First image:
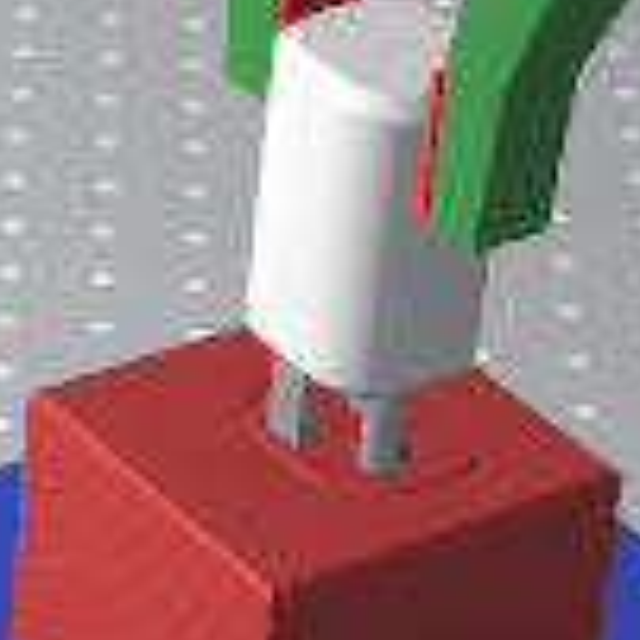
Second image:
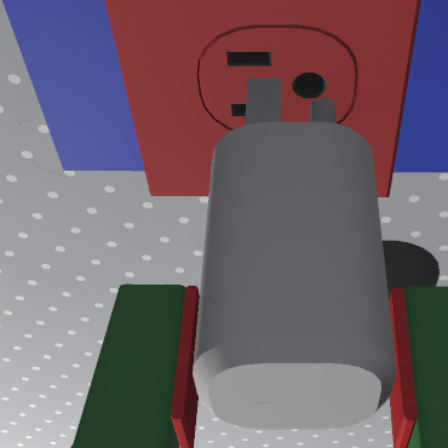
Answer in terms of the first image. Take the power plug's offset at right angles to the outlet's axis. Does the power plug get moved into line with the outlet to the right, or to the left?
right
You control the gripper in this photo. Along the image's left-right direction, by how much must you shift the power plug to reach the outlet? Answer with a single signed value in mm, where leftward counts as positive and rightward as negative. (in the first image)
-1.8 mm
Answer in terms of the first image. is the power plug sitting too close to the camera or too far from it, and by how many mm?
too close to the camera, 5.0 mm
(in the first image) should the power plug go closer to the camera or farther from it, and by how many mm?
farther from the camera, 5.0 mm
